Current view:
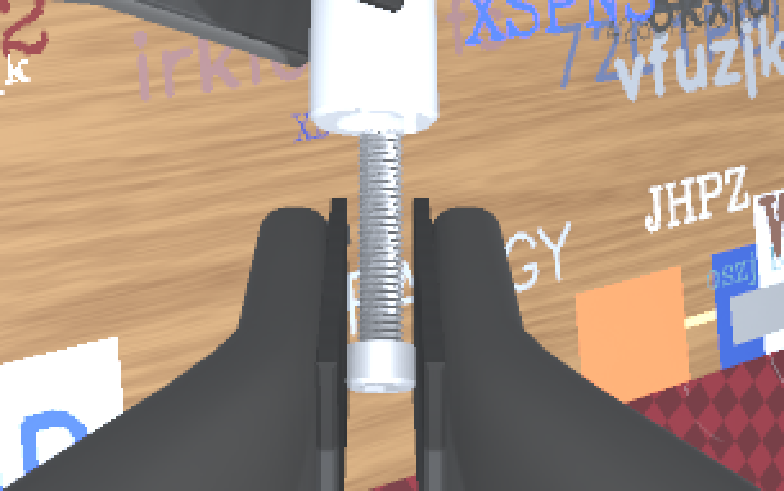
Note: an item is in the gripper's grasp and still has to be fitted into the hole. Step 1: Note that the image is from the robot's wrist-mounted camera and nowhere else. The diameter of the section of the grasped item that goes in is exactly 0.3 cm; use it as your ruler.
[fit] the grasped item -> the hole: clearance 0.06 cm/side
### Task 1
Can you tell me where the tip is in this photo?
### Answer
(380, 134)
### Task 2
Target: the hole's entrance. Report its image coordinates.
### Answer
(373, 122)
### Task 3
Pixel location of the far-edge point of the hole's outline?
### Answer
(373, 129)
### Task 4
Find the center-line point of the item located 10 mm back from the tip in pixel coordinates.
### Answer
(380, 282)
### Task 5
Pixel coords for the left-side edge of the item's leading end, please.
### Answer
(358, 134)
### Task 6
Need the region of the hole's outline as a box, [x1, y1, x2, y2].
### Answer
[343, 115, 403, 129]
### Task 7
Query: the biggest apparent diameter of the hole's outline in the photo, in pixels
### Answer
60
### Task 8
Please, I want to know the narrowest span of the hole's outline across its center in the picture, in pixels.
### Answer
15
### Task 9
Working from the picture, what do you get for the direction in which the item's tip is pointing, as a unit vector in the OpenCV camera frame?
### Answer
[0.01, -0.90, 0.43]
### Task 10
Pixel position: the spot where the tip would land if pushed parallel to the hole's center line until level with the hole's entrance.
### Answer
(380, 110)
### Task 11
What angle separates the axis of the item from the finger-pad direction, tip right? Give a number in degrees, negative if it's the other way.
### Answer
0
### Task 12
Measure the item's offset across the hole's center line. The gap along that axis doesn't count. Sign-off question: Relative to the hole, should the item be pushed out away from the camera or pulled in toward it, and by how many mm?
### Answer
Out away from the camera, 3.5 mm
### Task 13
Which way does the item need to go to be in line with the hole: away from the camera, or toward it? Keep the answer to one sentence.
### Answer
It needs to go away from the camera.
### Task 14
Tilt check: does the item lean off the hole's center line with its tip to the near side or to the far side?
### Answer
far side
